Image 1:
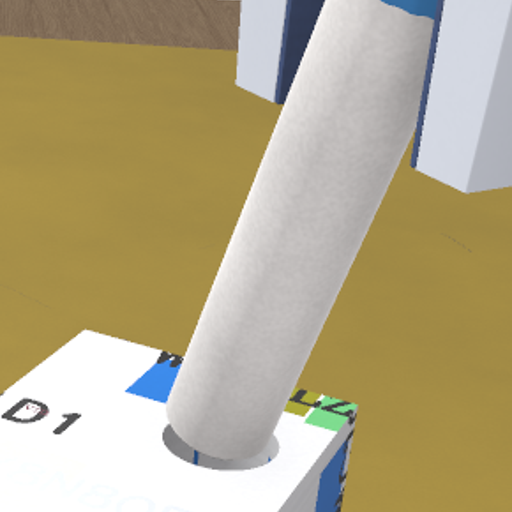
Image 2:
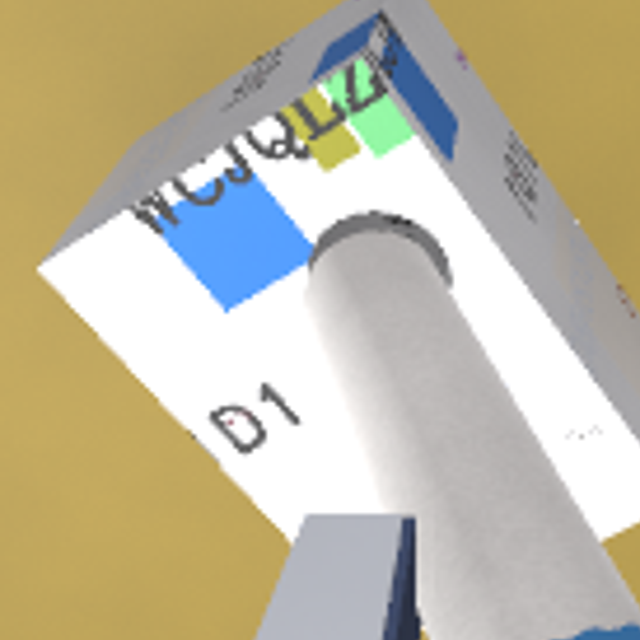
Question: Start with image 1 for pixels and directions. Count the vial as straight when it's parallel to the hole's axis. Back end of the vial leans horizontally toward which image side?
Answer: Right
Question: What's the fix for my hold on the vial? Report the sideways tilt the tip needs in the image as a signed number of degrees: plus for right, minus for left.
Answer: 12°
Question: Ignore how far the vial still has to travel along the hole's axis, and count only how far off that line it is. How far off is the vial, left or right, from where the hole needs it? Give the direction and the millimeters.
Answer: 1 mm left
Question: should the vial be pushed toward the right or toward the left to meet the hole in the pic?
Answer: toward the right
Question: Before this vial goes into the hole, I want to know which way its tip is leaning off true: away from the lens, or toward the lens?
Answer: Away from the lens
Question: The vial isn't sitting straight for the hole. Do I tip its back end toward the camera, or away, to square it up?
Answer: Away
